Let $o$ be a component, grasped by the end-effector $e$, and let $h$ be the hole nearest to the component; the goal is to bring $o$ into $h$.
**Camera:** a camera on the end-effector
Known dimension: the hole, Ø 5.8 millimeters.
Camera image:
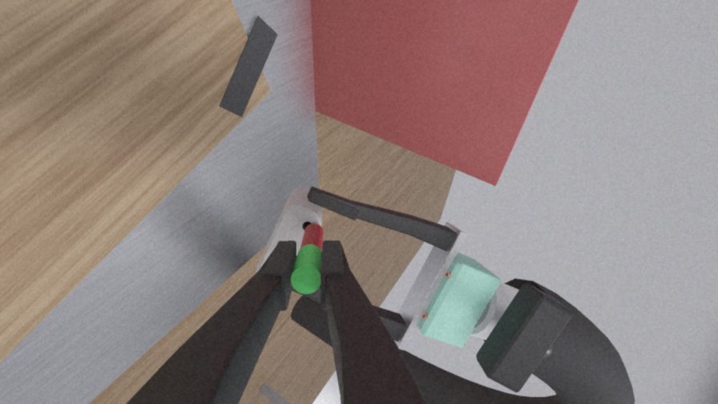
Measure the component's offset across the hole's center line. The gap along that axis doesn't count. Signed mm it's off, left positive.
-4.2 mm
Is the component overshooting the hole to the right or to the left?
right
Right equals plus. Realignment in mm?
-4.2 mm
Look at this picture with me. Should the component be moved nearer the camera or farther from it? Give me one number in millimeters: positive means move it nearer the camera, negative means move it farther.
-0.9 mm
